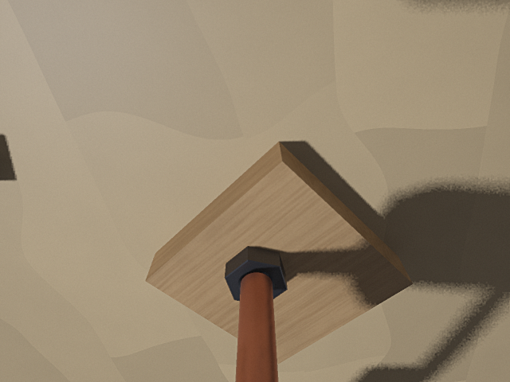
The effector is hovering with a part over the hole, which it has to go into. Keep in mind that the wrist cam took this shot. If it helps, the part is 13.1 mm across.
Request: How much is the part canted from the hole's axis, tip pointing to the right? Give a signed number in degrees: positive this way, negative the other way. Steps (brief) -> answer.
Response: Tip at (256, 285)
30 mm back along its center line: (256, 347)
If it were straight, that would be at (257, 350)
The difference has a component of 0.6 px to the left
At about 2.98 px/mm, that's 0.6 / 2.98 = 0.2 mm
Its rear end leans asin(0.2 / 30) = 0° that way
Final answer: 0
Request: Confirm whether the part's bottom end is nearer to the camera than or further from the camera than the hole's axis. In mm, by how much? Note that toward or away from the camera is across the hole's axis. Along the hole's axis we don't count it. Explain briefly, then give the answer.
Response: Tip at (256, 285), hole at (256, 284)
Gap along the axis ≈ 3.1 mm
Pushed straight in, it lands at (256, 279)
Its miss has a component of 4.9 px nearer to the camera
Scale that way ≈ 1.73 px/mm
Offset = 4.9 / 1.73 = 2.8 mm
Final answer: Nearer, 2.8 mm
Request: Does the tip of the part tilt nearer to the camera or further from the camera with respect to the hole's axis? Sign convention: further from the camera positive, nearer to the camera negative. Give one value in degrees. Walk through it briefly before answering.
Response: If it were straight, the part would be seen about 46° from end-on
It's seen about 42° from end-on
Its rear end leans 46 - 42 = 4° nearer to the camera, so its tip points further from the camera
Final answer: 4
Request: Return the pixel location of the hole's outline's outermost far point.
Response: (256, 295)
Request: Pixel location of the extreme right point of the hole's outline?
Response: (272, 284)
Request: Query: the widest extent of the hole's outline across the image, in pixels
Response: 32 px
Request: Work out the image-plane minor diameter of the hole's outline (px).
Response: 23 px
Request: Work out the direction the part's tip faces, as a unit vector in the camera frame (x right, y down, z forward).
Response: [0.00, -0.45, 0.89]
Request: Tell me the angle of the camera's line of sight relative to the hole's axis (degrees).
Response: 46 deg
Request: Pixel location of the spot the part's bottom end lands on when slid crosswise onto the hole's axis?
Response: (256, 289)
